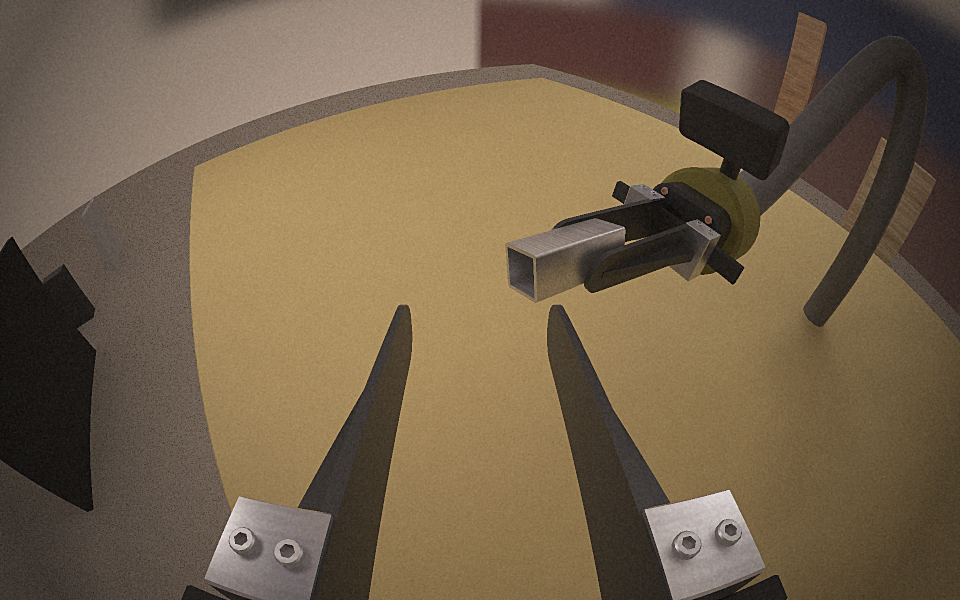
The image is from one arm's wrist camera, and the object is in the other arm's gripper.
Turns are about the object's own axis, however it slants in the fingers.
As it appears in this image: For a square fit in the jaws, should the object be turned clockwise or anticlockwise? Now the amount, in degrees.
19 deg clockwise
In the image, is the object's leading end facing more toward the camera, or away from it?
Toward
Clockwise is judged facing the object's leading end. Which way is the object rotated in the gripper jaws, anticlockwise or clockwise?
Anticlockwise
